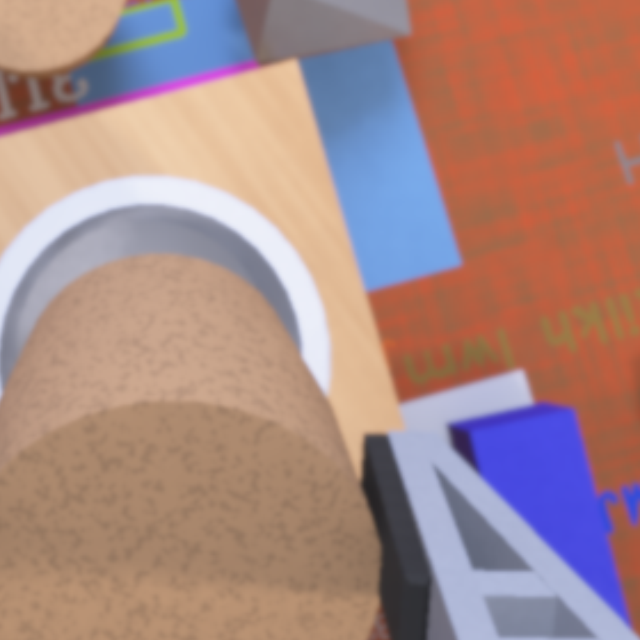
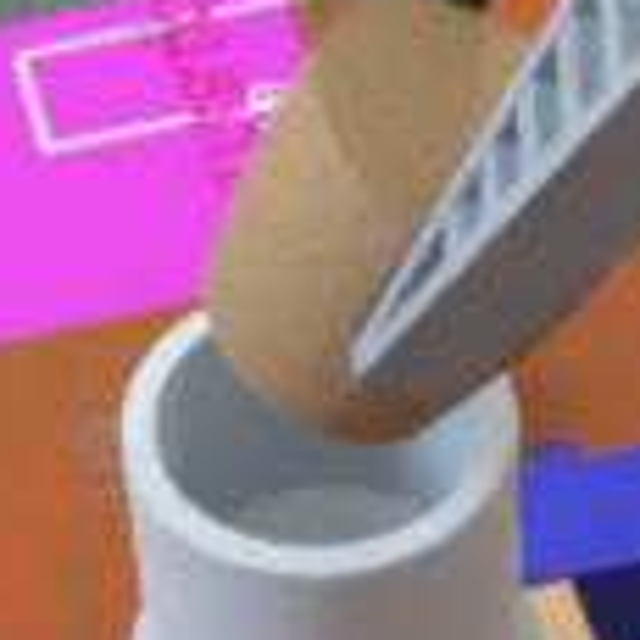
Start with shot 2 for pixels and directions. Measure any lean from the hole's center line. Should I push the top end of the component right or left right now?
Left
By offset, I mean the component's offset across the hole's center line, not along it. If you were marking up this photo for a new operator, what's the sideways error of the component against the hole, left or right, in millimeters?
Right, 1 mm
